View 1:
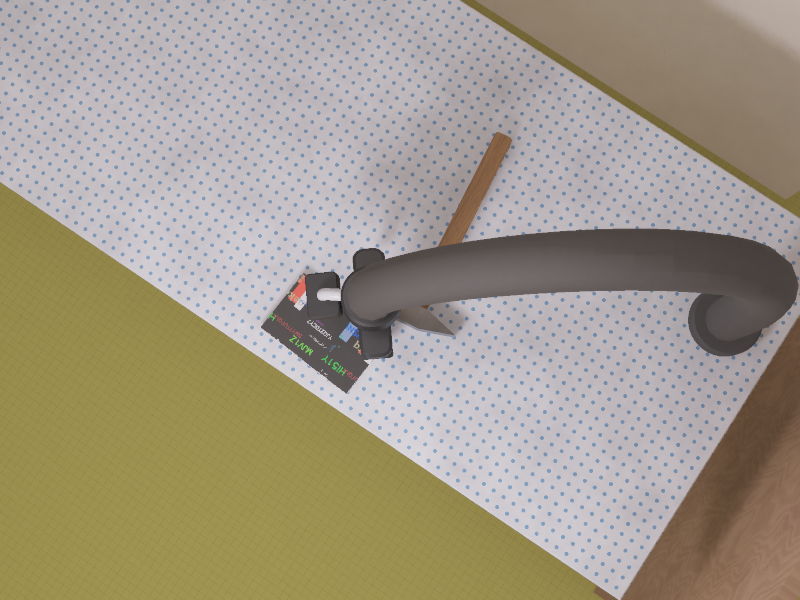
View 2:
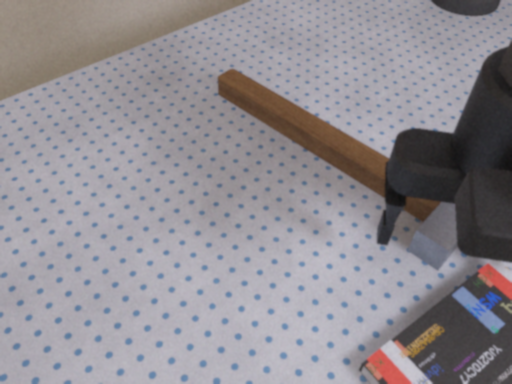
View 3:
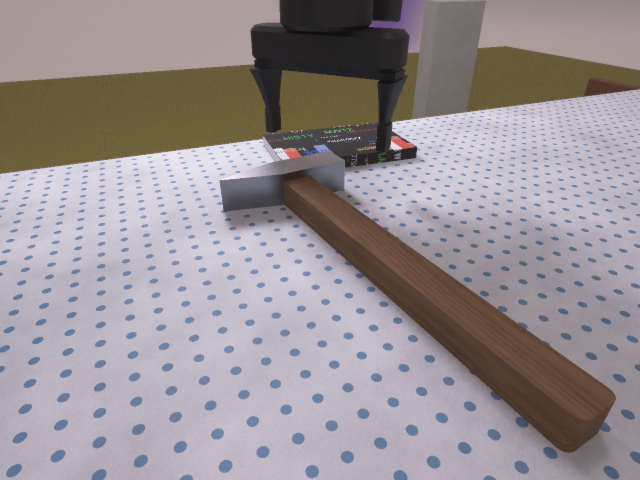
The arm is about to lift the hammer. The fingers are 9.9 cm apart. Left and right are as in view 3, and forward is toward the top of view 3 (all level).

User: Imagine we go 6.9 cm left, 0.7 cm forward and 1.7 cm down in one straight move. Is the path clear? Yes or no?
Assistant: No
